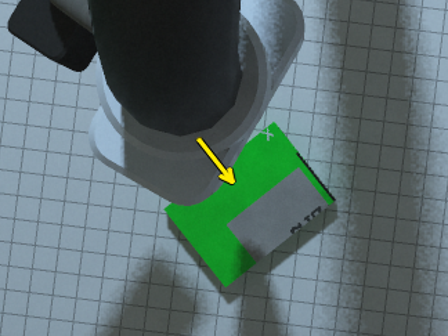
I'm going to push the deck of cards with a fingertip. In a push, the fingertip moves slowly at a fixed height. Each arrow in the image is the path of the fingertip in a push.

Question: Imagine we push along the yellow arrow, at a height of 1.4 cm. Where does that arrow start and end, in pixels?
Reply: From (199, 139) to (232, 181)

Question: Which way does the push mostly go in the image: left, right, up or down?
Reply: down

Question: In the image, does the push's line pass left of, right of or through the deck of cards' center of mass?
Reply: Through it

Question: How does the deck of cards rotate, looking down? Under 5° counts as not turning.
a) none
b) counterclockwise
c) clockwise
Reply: a
